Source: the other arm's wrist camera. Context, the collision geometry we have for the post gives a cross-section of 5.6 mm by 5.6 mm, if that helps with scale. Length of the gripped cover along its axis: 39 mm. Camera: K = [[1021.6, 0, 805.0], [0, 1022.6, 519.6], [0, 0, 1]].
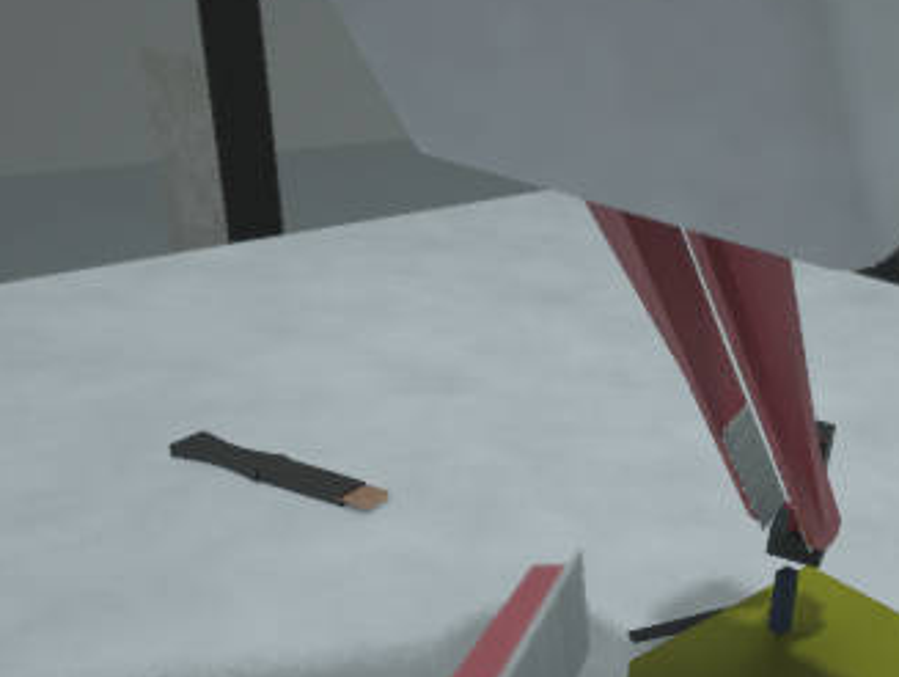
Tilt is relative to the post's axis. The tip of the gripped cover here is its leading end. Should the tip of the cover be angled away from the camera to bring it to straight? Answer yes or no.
no

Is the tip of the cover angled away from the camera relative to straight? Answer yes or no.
yes

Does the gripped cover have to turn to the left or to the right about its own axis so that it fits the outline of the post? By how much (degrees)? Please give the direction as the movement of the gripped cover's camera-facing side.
left, 25.3°

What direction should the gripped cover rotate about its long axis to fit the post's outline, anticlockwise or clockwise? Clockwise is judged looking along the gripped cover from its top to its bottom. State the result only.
clockwise

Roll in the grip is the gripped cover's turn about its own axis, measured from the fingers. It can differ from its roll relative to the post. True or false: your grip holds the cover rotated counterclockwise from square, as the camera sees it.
True

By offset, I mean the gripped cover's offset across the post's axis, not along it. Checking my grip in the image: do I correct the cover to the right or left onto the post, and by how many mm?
Left, 2.1 mm

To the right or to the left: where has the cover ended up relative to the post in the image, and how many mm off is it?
To the right, 2.1 mm

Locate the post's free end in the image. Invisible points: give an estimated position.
[787, 570]

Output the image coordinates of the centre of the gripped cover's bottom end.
[798, 545]

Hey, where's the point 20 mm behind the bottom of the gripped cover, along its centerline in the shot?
[809, 488]

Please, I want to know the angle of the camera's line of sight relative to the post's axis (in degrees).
59.0°

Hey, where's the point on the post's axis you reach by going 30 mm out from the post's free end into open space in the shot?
[801, 477]

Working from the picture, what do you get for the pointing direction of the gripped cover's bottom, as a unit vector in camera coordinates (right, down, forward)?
[-0.15, 0.79, 0.59]

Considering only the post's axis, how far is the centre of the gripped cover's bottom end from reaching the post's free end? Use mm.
8.3 mm

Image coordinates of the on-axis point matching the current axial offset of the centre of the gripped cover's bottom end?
[791, 545]

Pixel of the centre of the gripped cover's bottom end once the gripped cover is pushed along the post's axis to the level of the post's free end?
[794, 570]
